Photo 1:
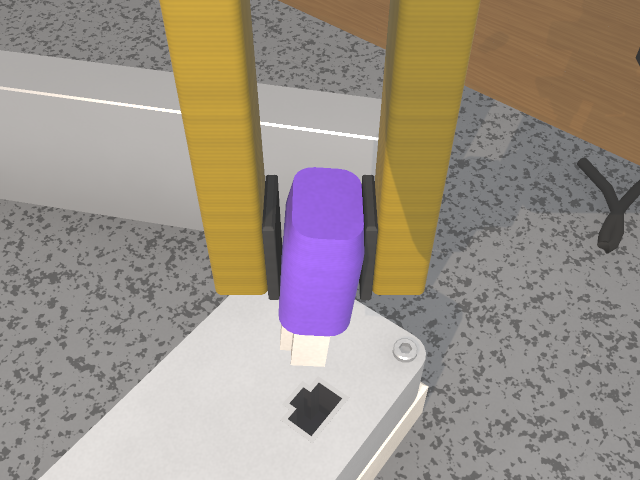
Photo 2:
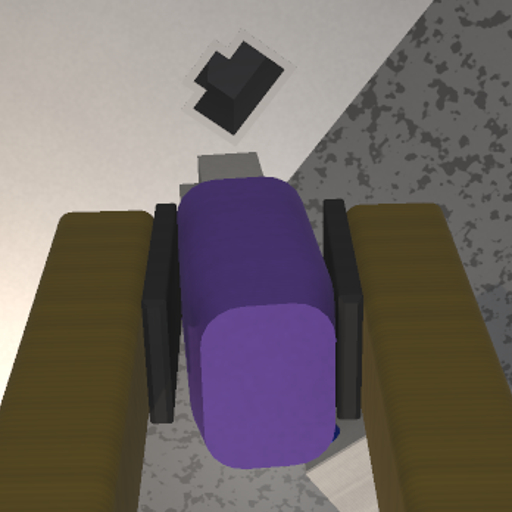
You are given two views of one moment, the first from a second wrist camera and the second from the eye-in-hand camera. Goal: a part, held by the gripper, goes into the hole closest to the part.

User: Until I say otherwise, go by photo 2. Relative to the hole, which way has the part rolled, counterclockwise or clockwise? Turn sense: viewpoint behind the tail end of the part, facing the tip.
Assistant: Counterclockwise

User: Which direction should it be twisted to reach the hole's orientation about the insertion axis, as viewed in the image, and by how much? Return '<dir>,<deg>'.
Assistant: clockwise,37

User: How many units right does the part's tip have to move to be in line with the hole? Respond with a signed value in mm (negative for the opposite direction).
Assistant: 1

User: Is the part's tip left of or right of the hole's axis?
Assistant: Left

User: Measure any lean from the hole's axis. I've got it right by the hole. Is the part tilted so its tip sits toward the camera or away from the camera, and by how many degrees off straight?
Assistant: Tip away from the camera, 2°

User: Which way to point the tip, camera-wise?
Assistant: Toward the camera.

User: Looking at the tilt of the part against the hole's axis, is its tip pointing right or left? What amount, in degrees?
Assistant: 5° left
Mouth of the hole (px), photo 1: (315, 408)
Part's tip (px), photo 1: (307, 341)
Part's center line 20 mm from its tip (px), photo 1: (316, 278)
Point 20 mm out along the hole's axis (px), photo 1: (314, 365)
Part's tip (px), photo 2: (228, 200)
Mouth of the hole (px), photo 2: (238, 89)
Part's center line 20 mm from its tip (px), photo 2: (245, 281)
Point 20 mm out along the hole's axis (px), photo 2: (238, 143)
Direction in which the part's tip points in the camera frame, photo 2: [-0.08, -0.41, 0.91]
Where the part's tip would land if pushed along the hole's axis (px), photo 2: (229, 101)
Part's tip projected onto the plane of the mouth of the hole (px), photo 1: (309, 415)

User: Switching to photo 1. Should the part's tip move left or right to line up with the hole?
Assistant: Right

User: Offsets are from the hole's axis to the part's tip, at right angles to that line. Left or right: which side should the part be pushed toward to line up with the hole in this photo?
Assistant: right

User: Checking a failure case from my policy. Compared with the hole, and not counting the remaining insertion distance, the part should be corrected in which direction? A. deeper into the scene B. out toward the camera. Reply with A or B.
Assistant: A

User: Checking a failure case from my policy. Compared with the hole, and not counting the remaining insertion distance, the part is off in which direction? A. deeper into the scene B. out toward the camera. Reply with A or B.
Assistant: B
